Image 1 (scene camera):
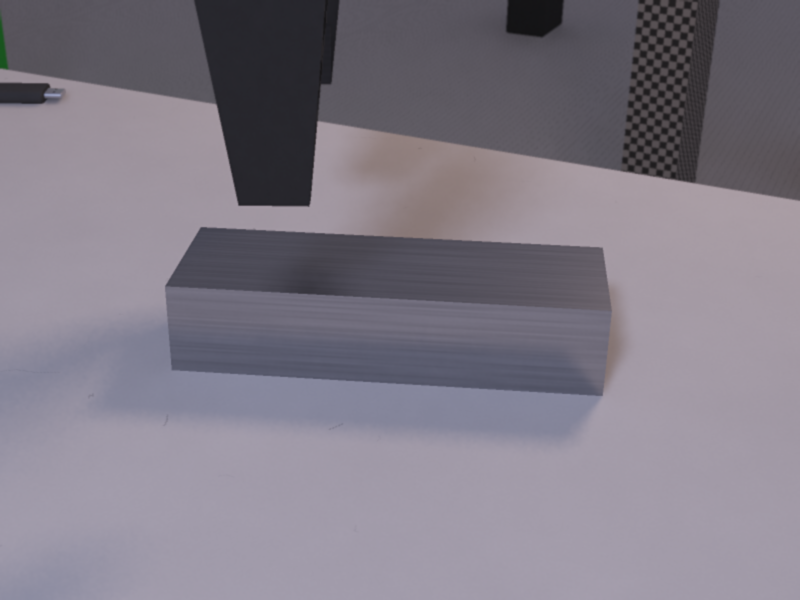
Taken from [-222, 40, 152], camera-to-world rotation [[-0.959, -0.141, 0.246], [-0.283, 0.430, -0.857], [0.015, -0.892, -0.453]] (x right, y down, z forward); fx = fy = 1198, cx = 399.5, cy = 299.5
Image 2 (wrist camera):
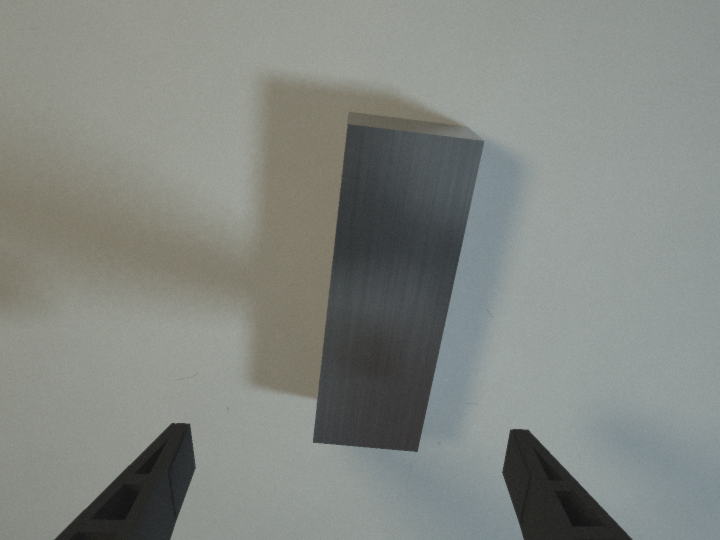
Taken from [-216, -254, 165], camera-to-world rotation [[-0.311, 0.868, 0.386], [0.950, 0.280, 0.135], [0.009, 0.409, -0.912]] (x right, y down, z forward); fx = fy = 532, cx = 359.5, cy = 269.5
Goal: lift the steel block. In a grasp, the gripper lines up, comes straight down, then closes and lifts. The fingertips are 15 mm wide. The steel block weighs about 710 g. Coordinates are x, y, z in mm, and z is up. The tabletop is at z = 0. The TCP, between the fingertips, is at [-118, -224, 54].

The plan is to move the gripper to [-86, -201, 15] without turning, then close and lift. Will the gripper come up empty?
Yes.

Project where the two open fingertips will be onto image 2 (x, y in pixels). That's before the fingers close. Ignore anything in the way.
[268, 447] and [498, 451]

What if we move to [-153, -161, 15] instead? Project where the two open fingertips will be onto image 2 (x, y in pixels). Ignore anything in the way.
[437, 325] and [692, 331]
